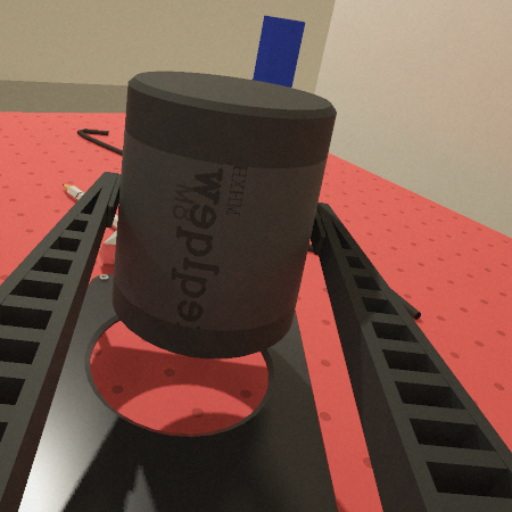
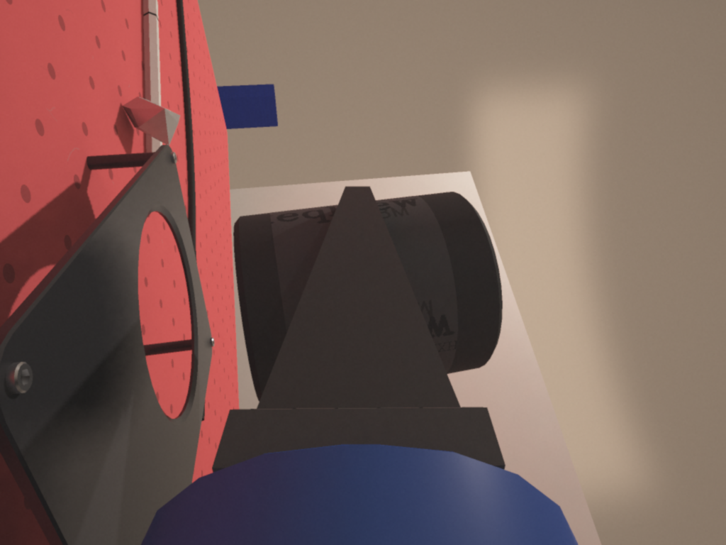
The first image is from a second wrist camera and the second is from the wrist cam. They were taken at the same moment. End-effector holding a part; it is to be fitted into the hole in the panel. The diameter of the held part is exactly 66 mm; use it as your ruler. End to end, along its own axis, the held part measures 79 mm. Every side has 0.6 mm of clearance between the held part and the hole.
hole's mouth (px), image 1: (181, 357)
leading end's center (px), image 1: (203, 303)
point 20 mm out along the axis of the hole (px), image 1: (189, 313)
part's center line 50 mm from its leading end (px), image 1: (221, 174)
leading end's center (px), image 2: (248, 311)
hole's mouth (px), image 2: (174, 312)
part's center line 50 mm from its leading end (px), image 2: (388, 290)
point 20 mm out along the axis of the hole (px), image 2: (236, 305)
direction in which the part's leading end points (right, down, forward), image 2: [-0.98, 0.14, -0.17]
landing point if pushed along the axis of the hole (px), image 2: (178, 319)
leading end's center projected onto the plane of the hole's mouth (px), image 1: (194, 354)
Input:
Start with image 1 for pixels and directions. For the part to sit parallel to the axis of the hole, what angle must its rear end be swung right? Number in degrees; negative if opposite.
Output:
1
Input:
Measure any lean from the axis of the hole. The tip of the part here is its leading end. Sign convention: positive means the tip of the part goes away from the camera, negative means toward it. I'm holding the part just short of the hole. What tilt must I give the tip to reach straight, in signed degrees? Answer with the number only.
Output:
2
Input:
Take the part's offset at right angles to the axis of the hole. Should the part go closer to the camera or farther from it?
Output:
Closer
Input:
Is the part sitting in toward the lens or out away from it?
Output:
out
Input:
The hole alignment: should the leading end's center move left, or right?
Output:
left
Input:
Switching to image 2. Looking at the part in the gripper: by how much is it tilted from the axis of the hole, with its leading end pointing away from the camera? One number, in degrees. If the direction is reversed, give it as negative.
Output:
-1
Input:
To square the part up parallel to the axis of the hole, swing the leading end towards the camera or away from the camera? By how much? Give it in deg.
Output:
away, 1°
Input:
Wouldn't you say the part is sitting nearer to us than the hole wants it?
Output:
No
